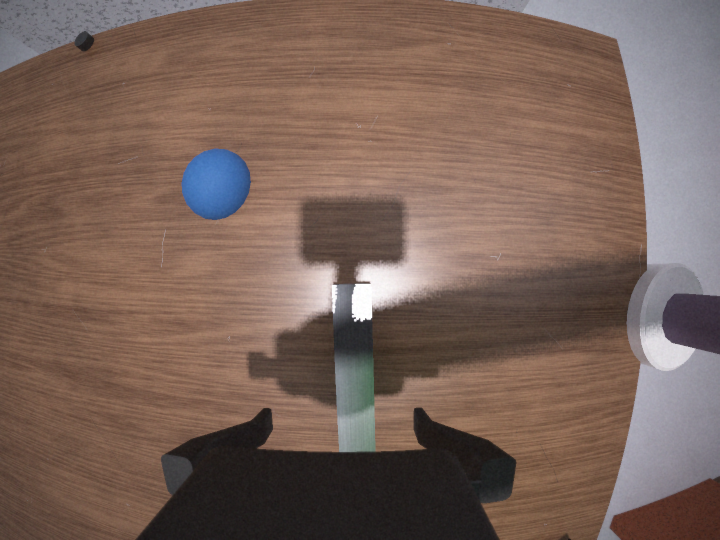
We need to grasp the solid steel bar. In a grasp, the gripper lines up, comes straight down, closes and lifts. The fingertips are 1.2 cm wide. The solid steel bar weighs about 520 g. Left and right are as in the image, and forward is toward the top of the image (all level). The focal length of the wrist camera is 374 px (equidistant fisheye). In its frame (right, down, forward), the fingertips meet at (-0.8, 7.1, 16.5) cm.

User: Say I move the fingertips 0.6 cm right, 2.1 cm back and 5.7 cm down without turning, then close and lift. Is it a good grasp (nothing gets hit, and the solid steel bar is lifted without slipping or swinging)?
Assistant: No.

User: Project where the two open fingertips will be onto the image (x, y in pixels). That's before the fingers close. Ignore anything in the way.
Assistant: (303, 415) and (409, 414)

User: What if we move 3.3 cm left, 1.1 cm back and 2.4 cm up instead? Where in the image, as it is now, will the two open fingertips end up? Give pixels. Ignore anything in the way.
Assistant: (192, 454) and (342, 464)

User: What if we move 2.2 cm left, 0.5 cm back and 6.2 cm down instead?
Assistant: (260, 387) and (364, 389)
